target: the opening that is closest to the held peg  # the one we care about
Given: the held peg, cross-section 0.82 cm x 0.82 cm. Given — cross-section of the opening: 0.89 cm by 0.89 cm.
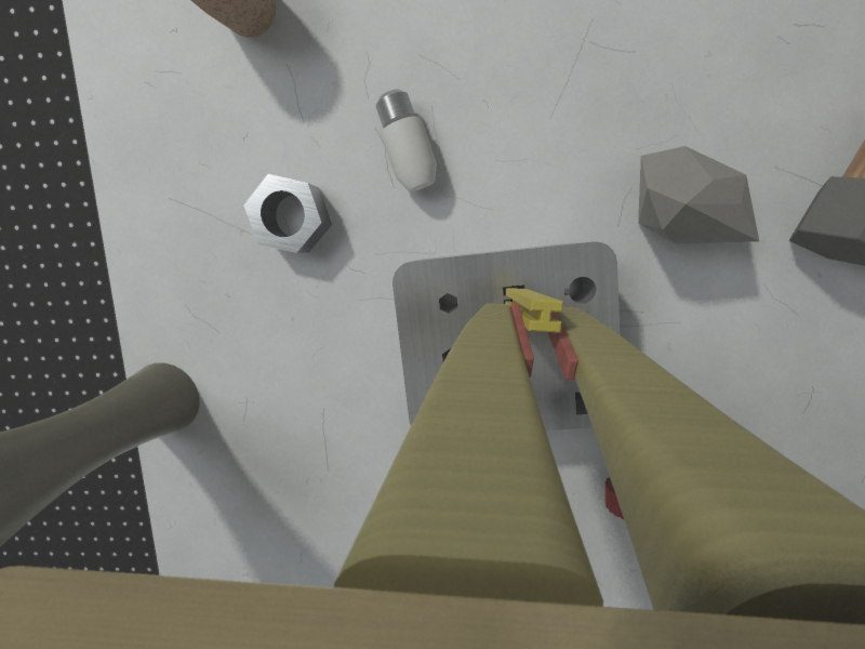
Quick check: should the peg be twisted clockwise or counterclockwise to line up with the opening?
counterclockwise
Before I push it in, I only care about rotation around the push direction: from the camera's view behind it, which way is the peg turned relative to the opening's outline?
Clockwise
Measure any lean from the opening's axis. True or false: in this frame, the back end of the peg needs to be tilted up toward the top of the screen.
False
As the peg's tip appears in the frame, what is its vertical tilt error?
Tip tilted down
